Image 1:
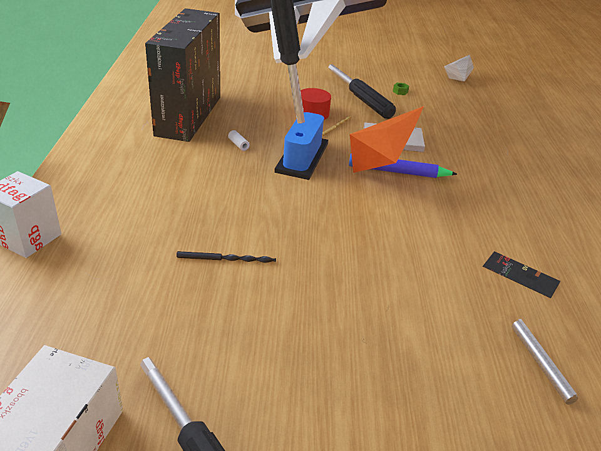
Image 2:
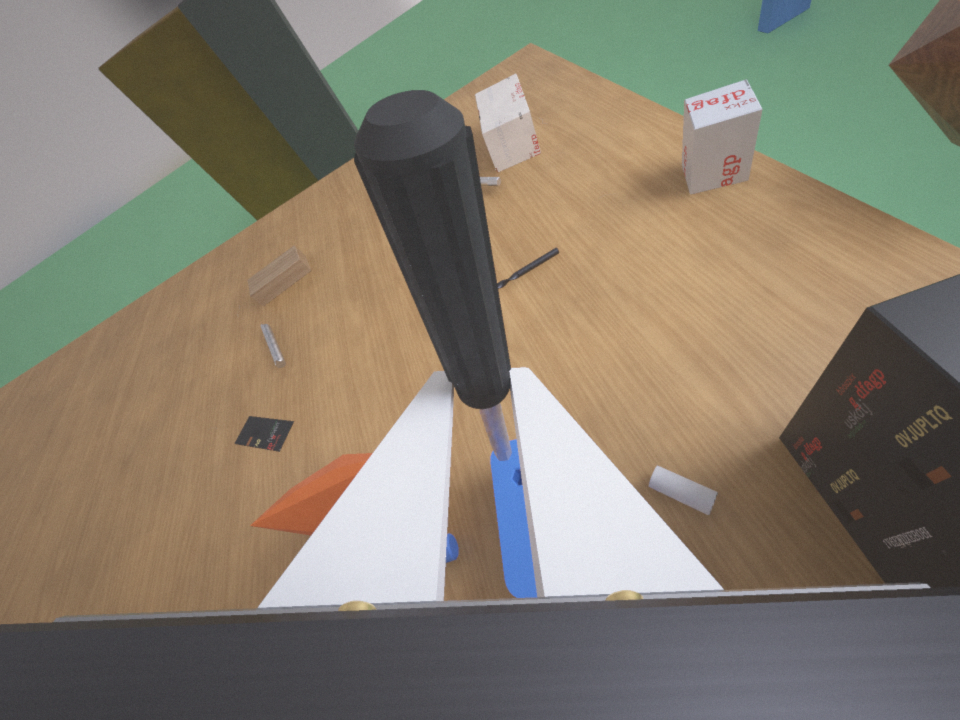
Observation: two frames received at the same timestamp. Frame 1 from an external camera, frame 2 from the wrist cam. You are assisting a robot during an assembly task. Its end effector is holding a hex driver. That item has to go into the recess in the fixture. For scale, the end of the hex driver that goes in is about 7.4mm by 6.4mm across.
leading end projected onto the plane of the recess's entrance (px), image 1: [299, 137]
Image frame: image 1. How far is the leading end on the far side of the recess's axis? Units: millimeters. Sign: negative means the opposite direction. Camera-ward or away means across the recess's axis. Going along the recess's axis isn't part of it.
-6.2
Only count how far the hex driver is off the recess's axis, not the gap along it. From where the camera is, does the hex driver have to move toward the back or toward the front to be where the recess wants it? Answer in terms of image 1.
back
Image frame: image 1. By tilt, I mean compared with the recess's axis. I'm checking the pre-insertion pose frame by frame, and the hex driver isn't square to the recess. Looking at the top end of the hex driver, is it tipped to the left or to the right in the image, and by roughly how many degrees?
To the left, about 13°
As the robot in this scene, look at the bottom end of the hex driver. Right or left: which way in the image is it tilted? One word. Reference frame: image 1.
right
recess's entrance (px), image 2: [520, 476]
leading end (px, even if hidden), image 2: [503, 453]
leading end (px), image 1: [301, 122]
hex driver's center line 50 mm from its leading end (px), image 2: [486, 395]
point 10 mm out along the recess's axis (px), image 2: [513, 470]
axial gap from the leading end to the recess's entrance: 15.2 mm
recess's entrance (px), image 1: [299, 134]
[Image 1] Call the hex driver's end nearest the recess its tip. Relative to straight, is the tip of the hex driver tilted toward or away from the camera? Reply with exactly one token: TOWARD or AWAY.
TOWARD
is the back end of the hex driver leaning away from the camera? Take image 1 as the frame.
yes
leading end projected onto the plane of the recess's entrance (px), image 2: [514, 464]
